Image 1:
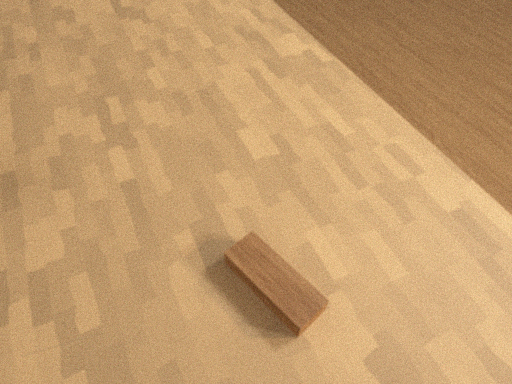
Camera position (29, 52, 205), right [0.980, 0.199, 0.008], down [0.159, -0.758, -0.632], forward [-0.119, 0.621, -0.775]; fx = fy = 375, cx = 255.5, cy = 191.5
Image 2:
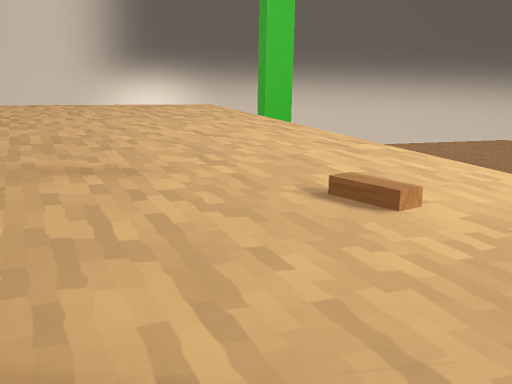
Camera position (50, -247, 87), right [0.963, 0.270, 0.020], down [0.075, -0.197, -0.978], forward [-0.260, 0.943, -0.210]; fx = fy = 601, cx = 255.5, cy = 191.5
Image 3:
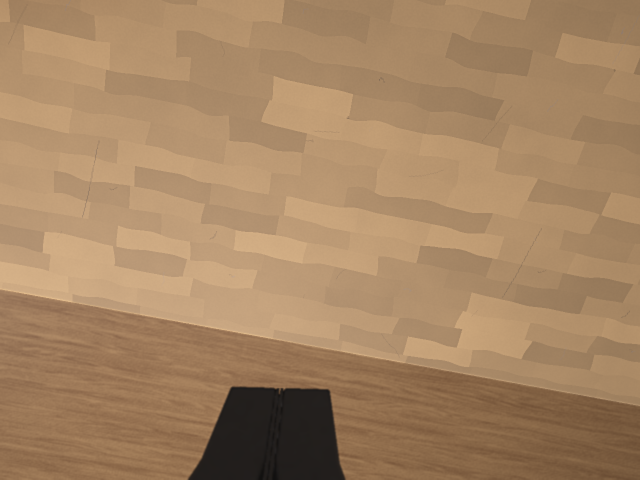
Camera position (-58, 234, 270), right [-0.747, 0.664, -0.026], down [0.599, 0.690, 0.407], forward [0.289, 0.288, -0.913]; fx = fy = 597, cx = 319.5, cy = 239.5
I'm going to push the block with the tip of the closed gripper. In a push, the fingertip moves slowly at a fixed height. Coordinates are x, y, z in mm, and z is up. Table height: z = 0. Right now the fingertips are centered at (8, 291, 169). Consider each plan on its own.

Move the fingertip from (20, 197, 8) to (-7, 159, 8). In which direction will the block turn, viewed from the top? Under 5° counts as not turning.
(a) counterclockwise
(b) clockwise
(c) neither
a

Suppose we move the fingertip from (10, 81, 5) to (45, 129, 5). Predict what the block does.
It slides, and turns counterclockwise by about 25° (seen from above).
